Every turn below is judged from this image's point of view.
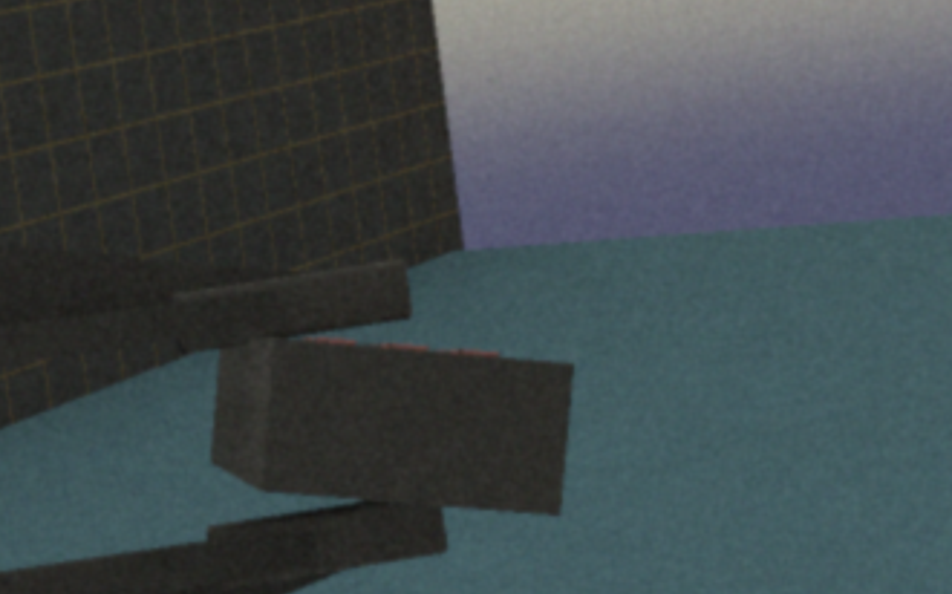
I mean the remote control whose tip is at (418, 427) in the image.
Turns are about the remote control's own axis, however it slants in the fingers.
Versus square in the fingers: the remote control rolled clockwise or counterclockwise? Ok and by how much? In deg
clockwise, 14°
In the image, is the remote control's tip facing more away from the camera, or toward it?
toward
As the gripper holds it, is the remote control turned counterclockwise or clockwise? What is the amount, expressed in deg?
clockwise, 14°
